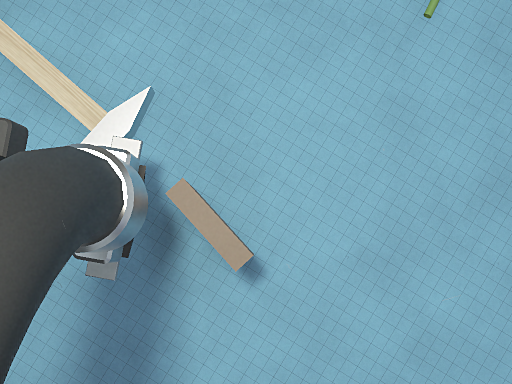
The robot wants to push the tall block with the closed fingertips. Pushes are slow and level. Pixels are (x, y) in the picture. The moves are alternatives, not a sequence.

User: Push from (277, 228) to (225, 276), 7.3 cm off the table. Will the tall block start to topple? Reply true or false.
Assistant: true

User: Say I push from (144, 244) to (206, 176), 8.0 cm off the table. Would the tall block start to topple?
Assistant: Yes
